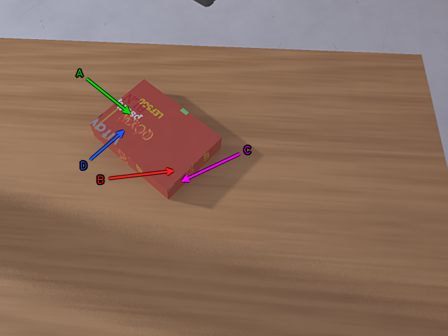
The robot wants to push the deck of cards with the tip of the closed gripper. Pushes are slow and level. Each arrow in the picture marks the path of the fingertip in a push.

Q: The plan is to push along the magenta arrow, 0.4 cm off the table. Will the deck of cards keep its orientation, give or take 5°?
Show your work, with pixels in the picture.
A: The push goes from [238, 154] to [182, 180].
In the picture, it goes mostly left.
The center of mass is at [155, 136].
The push's line passes below the center of mass.
Pushing left, below the center of mass, turns it clockwise.
Answer: No
